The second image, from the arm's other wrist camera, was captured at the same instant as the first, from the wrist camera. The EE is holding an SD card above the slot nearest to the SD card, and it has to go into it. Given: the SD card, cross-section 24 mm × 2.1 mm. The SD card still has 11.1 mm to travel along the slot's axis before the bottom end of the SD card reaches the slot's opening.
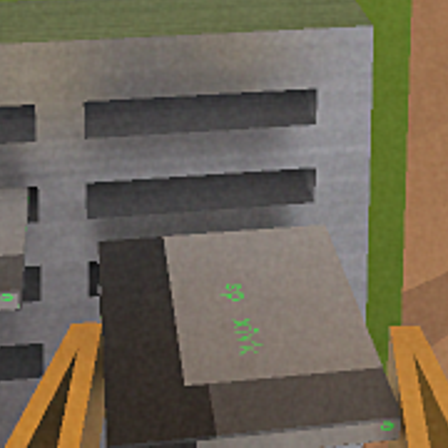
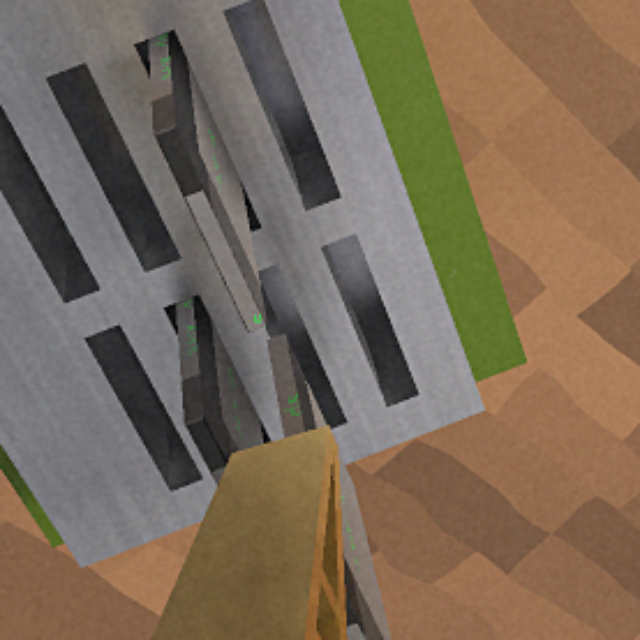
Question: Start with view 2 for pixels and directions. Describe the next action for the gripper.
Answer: It's lined up and straight, so slide it straight in.
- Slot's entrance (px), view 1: (202, 192)
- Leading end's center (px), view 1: (213, 241)
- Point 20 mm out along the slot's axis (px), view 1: (224, 288)
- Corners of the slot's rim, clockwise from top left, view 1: (85, 182), (315, 167), (315, 202), (86, 219)
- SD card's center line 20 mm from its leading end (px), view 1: (238, 354)
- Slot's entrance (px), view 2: (297, 353)
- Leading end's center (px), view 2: (311, 414)
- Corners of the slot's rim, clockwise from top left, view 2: (241, 277), (277, 263), (347, 422), (315, 435)
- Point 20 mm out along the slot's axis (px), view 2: (323, 472)
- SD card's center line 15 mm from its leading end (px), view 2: (333, 514)
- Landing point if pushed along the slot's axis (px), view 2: (298, 352)
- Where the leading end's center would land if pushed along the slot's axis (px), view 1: (202, 191)
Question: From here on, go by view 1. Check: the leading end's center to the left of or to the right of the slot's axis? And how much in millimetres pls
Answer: 0 mm
